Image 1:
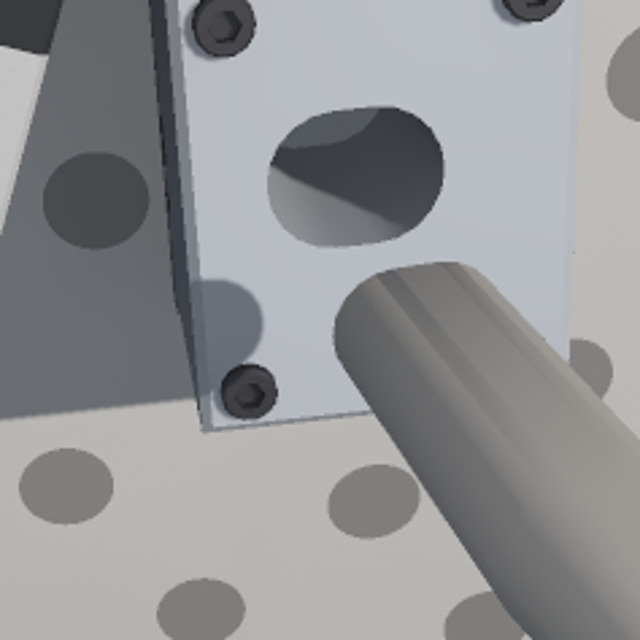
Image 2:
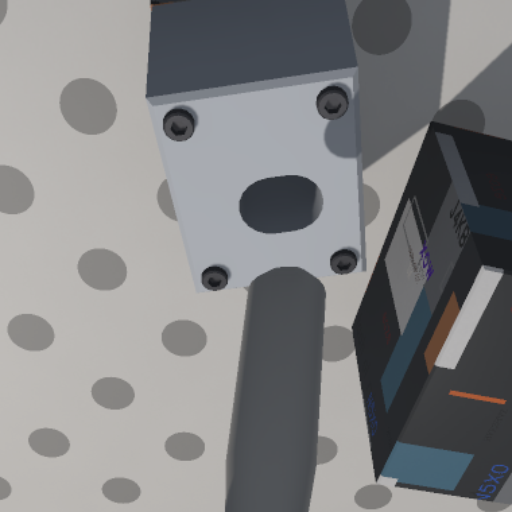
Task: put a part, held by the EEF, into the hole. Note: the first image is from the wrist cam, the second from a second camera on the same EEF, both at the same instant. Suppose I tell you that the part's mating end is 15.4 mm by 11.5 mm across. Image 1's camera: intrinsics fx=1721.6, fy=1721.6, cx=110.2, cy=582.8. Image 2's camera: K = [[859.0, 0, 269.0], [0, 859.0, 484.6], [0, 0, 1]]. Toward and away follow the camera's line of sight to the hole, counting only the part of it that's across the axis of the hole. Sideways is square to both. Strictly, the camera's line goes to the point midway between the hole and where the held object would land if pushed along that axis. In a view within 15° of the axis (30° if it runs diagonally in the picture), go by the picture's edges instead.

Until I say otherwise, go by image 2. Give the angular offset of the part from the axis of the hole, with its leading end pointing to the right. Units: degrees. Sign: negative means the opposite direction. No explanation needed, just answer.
7

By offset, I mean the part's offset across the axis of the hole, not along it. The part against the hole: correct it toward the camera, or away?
away
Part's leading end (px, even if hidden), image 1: x=402, y=308
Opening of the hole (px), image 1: x=355, y=178
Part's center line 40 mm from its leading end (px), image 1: x=569, y=517
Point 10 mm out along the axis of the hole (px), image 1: x=371, y=210
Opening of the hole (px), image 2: x=281, y=205
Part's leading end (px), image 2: x=288, y=280
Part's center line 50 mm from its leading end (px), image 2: x=268, y=486
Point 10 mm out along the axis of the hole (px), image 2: x=283, y=234
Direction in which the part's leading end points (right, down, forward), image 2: [0.08, -0.82, 0.57]
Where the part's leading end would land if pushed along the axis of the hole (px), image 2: x=280, y=193
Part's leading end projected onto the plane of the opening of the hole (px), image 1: x=354, y=207
